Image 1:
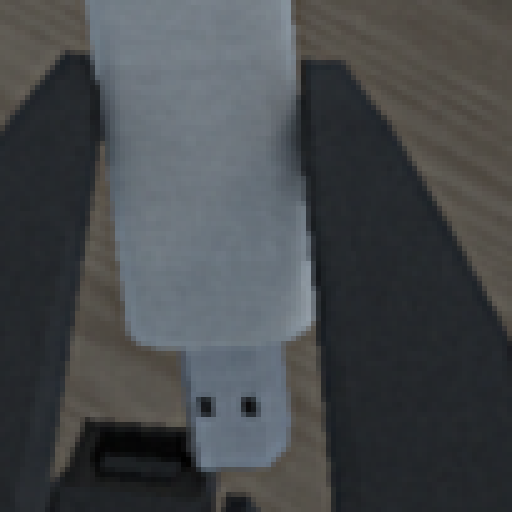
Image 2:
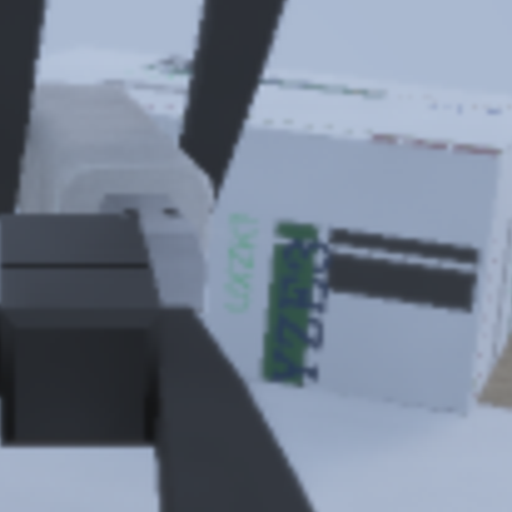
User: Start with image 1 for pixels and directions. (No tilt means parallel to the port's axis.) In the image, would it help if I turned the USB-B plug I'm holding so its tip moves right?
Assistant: No

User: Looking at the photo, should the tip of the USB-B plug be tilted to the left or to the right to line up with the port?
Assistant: To the left.

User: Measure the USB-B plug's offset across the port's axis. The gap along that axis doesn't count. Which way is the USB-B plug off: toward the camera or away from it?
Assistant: Toward the camera, 0.9 mm.

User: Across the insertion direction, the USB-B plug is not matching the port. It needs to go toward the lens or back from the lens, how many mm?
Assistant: Back from the lens, 0.9 mm.

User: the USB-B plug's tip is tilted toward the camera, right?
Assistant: yes

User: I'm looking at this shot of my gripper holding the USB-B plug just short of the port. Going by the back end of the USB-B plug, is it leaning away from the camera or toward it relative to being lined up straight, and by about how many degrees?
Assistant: Away from the camera, 2°

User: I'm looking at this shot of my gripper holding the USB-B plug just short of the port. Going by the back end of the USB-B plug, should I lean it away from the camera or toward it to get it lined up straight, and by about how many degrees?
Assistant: Toward the camera, 2°

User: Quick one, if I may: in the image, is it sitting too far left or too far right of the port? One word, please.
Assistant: right

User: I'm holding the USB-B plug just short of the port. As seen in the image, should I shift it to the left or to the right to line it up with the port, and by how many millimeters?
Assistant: To the left, 8.0 mm
